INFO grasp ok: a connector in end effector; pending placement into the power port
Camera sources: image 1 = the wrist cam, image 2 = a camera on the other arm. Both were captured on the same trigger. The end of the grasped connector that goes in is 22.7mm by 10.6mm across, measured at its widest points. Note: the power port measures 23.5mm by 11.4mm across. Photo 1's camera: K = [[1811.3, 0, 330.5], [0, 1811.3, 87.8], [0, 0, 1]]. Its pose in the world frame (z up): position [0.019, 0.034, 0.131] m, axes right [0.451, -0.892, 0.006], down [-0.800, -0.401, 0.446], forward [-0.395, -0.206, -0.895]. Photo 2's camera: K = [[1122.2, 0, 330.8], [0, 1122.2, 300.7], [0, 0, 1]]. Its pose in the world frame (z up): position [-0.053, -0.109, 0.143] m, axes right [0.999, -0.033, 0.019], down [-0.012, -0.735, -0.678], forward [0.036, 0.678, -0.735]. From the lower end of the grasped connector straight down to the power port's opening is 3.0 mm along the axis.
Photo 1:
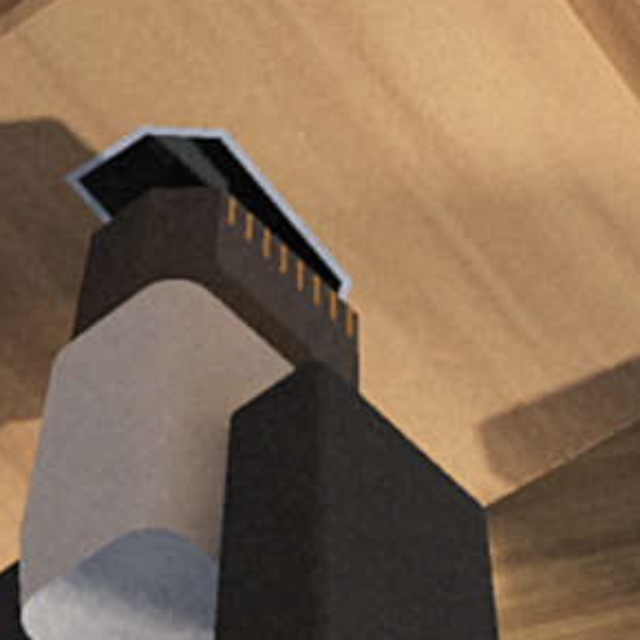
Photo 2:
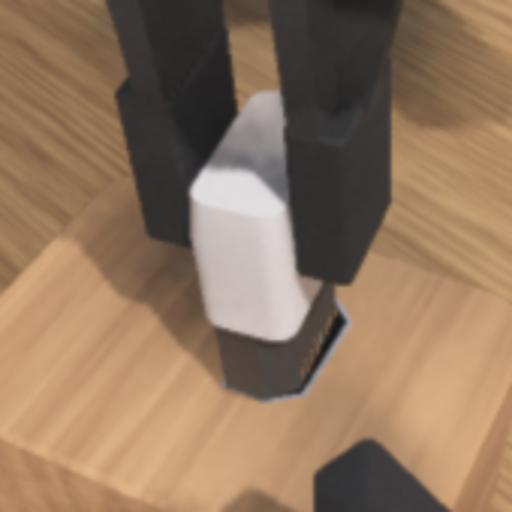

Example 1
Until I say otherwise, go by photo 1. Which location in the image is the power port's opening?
x=225, y=246
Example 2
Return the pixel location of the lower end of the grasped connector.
x=241, y=286
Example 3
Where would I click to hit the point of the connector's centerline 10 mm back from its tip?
x=235, y=367
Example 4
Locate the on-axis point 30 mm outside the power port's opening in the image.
x=204, y=489
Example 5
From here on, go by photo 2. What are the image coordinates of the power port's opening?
x=293, y=344
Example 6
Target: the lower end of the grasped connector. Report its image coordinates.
x=287, y=341
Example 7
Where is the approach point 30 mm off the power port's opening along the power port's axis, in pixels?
x=292, y=203
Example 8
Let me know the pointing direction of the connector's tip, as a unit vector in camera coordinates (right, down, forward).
[0.04, 0.66, 0.75]
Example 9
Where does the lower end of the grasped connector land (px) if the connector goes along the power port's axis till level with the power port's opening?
x=287, y=354
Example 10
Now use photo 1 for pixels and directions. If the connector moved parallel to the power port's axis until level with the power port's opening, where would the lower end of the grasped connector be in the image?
x=242, y=265
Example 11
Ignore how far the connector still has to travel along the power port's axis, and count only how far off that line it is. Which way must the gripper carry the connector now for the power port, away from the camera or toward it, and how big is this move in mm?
Toward the camera, 1.7 mm.
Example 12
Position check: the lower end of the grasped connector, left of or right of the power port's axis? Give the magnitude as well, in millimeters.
Right, 1.5 mm
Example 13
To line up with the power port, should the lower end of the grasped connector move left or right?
Left
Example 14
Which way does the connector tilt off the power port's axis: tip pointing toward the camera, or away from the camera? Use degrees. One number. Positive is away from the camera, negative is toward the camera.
-4
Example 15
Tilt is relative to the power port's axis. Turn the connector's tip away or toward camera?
away
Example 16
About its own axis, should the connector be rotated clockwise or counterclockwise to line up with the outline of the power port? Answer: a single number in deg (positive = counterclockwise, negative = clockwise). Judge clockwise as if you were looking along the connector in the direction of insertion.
-5
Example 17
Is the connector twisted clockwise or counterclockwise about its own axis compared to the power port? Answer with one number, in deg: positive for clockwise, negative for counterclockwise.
-5
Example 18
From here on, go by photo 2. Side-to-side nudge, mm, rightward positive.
1.0 mm
